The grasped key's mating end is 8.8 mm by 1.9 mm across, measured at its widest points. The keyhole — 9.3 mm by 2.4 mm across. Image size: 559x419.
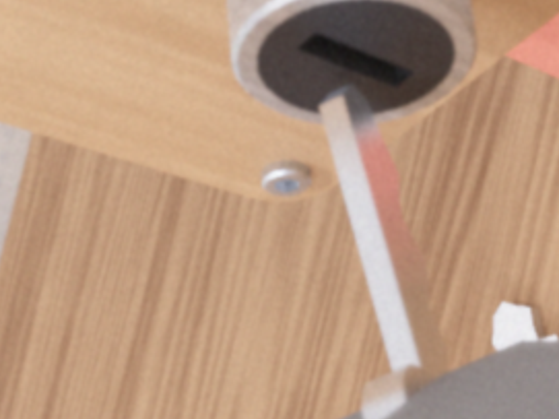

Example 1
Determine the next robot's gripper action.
Swing the grasped key's tail end 8 degrees left, pivoting on its leading end. Roll it 27 degrees counterclockwise, as seen from its tail end. Move the grasped key 1.0 mm right and 2.3 mm toward the camera. Then push it straight in.
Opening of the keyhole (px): [357, 60]
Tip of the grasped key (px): [348, 97]
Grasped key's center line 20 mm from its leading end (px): [412, 321]
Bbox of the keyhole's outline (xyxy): [296, 31, 415, 87]
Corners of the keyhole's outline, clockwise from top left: [296, 48], [315, 31], [415, 71], [396, 87]
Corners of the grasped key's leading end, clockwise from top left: [329, 93], [351, 83], [367, 100], [344, 110]
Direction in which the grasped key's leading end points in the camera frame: [-0.30, -0.86, 0.42]
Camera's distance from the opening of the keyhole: 12.3 cm
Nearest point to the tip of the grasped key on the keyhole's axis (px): [359, 78]
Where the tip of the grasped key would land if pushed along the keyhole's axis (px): [346, 79]
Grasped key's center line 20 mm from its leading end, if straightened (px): [375, 332]
